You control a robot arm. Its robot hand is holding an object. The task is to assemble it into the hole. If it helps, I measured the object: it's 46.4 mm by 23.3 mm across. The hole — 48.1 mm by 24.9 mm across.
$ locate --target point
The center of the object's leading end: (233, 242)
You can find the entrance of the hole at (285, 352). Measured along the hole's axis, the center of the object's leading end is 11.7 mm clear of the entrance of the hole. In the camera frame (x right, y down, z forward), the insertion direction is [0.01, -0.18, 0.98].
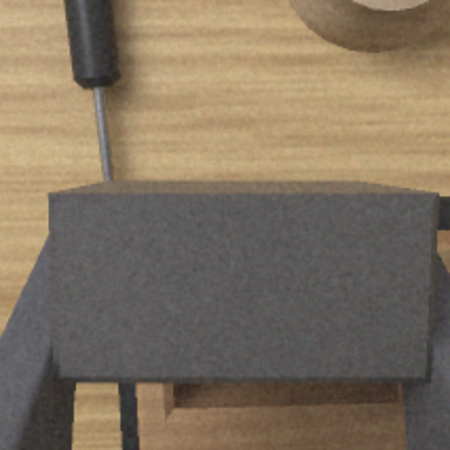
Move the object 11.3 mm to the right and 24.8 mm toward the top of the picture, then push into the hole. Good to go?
Not yet. That move goes the wrong way. Shift the object 11.3 mm to the right and 24.8 mm toward the bottom of the picture. Then guide it straight in.
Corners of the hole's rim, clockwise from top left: (168, 297), (401, 290), (400, 406), (173, 412)
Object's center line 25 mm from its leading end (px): (236, 258)
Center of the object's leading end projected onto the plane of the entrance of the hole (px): (232, 234)
